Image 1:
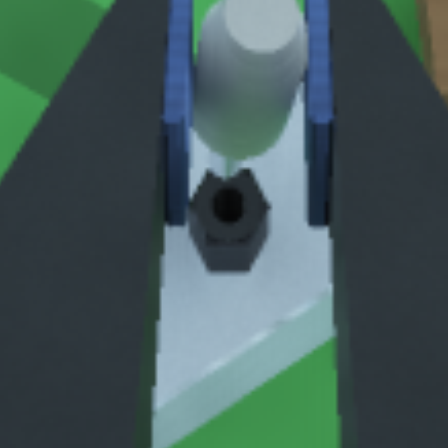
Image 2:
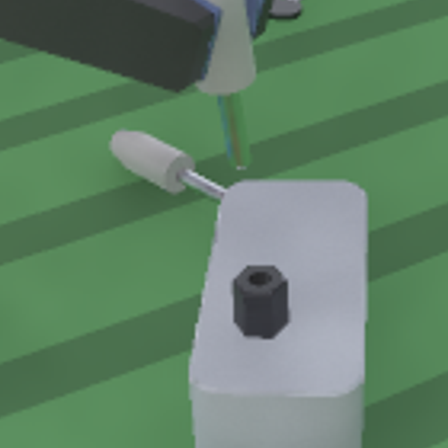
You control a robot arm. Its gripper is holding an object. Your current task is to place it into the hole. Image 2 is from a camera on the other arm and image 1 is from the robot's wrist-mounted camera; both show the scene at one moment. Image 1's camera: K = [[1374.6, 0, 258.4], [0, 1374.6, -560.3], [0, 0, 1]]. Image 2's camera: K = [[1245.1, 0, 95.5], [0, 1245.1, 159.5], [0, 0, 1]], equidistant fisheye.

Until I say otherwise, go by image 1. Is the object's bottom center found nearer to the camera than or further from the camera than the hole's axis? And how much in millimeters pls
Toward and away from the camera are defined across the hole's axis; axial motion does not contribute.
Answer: Nearer, 3.1 mm
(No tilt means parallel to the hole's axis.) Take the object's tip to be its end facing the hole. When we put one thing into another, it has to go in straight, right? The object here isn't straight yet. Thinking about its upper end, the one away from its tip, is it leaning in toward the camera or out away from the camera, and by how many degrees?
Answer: In toward the camera, 3 degrees.
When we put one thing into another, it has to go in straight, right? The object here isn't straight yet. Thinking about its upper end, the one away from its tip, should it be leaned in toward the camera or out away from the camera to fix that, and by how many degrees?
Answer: Out away from the camera, 3 degrees.
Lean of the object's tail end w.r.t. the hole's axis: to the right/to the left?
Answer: Right
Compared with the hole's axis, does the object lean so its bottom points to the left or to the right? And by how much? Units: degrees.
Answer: Left, 5°
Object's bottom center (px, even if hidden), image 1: (224, 160)
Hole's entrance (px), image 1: (228, 205)
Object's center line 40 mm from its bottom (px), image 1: (260, 20)
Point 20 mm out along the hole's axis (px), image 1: (227, 145)
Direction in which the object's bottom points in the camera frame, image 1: [-0.10, 0.69, 0.71]
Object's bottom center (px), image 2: (240, 164)
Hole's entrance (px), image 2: (259, 278)
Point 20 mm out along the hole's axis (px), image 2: (255, 189)
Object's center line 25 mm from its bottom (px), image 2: (219, 42)
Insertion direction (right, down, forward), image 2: [0.11, 0.84, 0.53]
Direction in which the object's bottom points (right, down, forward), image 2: [0.20, 0.81, 0.55]
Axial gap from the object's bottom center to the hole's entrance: 24.2 mm
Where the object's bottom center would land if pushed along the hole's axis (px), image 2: (246, 273)
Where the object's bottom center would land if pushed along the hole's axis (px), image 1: (226, 232)
